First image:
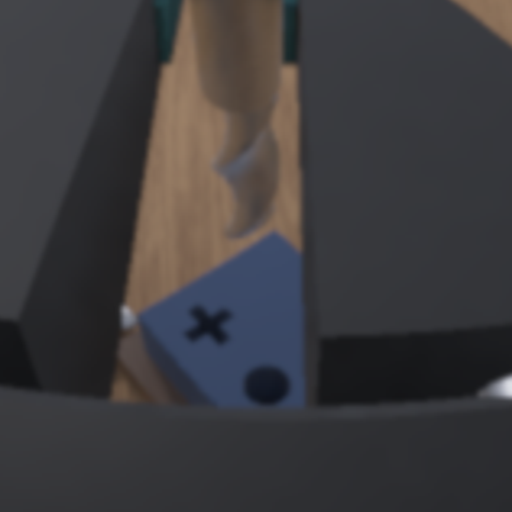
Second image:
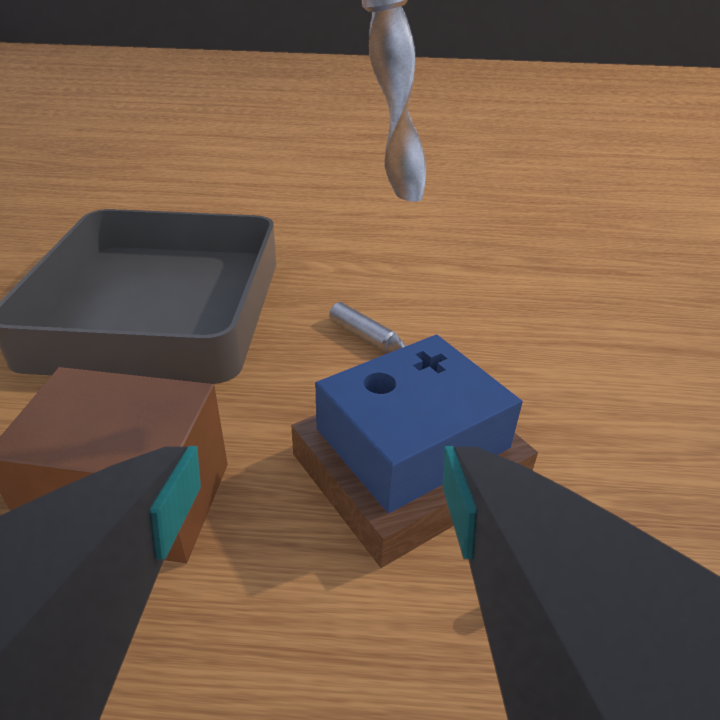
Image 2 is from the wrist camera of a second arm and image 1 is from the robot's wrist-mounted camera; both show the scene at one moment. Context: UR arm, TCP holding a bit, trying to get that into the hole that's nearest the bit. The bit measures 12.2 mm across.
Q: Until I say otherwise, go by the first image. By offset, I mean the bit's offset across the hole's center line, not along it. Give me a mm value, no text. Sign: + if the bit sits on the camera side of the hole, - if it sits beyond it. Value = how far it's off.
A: -5.3
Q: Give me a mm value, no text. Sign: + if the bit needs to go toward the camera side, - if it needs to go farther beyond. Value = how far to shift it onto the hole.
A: 5.3
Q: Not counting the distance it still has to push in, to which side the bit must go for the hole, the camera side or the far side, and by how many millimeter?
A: To the camera side, 5.3 mm.
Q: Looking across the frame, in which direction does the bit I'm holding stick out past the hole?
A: To the left.
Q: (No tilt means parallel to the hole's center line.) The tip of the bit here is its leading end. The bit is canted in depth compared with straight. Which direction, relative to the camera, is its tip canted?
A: Away from the camera
